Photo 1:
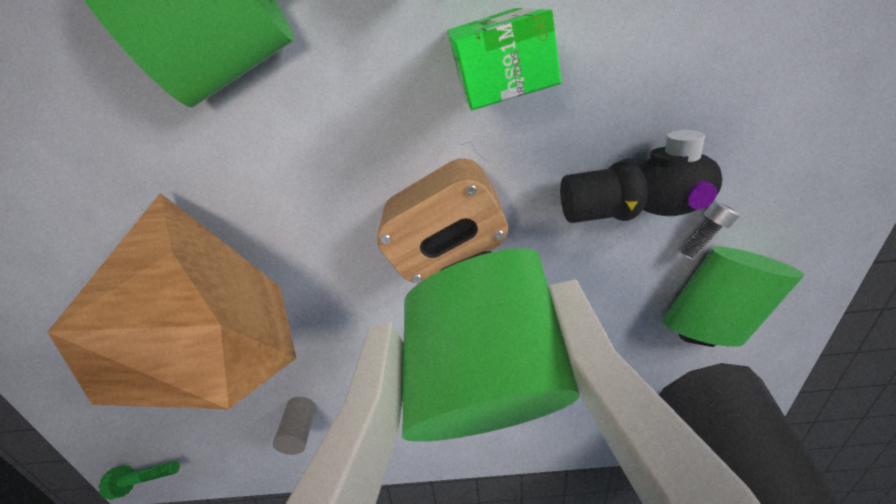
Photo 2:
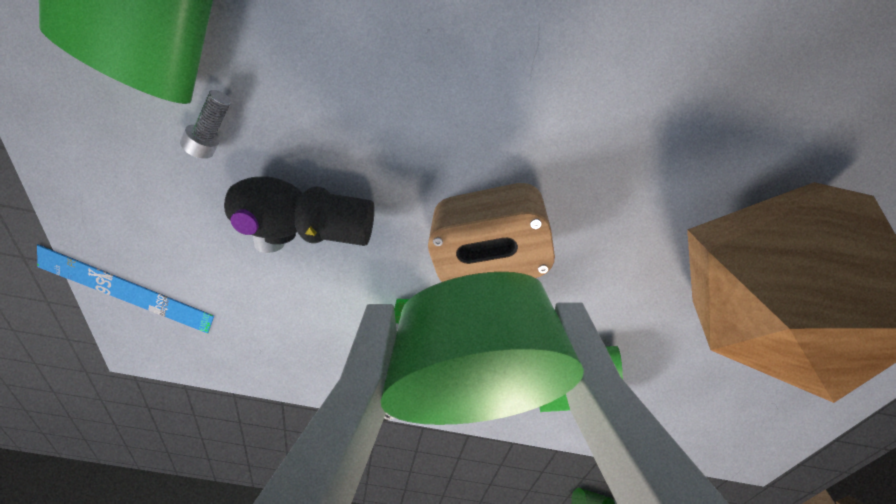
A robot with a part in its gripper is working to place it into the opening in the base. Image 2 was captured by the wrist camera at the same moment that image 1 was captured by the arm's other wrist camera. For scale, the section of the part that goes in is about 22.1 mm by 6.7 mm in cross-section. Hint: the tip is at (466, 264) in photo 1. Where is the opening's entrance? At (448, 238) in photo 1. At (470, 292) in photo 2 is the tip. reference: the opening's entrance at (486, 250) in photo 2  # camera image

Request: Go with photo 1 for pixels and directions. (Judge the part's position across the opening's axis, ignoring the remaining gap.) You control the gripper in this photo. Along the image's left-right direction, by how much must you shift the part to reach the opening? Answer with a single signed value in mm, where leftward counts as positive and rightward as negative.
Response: +5.6 mm

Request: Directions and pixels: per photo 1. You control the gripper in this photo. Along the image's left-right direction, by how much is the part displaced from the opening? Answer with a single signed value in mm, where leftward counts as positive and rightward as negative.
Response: -5.6 mm

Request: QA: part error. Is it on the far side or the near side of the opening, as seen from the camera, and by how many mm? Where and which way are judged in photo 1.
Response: Near side, 2.5 mm

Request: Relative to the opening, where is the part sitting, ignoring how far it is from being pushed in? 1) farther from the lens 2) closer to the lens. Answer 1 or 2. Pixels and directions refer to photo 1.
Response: 2

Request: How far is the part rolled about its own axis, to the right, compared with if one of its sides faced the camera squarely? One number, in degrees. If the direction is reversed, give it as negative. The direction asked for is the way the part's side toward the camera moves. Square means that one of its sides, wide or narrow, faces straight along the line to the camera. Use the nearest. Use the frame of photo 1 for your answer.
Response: -23

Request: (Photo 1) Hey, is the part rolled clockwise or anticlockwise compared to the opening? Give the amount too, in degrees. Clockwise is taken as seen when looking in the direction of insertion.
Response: clockwise, 1°

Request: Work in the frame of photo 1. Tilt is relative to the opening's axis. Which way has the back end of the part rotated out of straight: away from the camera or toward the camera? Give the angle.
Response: Away from the camera, 16°

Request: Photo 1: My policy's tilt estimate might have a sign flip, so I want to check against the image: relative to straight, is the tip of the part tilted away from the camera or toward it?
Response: The tip is tilted toward the camera.

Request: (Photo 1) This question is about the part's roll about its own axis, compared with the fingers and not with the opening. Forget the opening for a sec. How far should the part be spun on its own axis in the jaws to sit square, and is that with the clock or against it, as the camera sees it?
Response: 12 degrees with the clock

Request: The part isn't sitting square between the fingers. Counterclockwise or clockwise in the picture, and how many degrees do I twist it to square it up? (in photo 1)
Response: Clockwise, 12°
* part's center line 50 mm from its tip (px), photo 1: (484, 409)
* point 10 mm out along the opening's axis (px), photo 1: (449, 251)
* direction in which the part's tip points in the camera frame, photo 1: [-0.06, -0.73, 0.68]
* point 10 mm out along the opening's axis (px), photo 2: (486, 265)
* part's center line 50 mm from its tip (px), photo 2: (479, 382)
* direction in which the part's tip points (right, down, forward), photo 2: [0.01, -0.35, 0.94]
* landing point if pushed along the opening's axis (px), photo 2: (471, 253)
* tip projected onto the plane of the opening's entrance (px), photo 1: (461, 231)
